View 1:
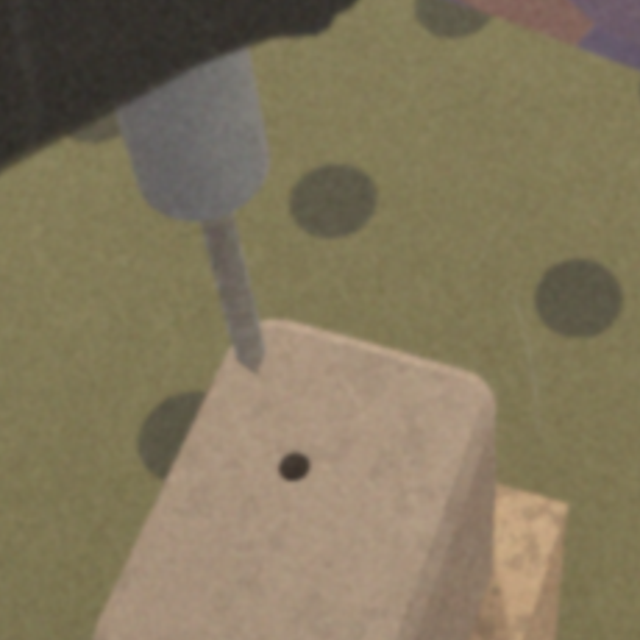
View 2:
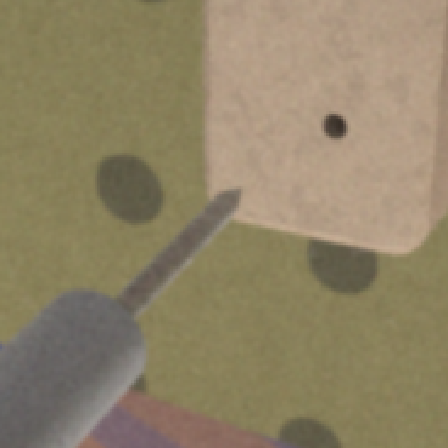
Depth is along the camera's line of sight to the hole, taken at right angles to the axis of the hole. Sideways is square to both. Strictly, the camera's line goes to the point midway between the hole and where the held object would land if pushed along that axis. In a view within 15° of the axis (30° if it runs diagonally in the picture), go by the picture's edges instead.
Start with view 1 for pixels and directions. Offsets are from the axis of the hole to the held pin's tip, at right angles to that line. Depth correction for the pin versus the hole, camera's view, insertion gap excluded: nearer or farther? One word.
farther
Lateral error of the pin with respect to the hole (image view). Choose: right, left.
Left
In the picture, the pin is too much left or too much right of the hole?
Too much left
